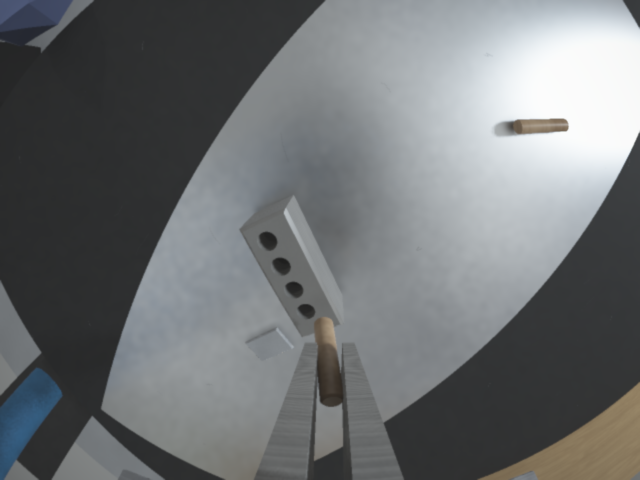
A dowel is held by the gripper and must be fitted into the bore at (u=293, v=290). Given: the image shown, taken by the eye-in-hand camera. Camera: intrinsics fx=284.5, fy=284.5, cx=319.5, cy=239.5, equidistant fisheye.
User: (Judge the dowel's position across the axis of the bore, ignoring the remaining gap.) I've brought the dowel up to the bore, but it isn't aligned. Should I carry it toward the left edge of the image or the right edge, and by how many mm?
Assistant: The left edge, 15.0 mm
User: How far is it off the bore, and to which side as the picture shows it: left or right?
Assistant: 15.0 mm to the right
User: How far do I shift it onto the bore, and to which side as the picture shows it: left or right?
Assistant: 15.0 mm to the left
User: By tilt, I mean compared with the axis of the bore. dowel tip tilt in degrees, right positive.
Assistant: -6
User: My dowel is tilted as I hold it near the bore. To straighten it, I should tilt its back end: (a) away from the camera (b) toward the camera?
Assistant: b
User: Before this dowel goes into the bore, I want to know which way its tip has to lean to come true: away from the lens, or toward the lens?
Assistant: Away from the lens
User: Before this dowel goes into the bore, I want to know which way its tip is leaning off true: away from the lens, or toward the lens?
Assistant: Toward the lens
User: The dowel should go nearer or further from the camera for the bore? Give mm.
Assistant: Nearer, 10.6 mm.
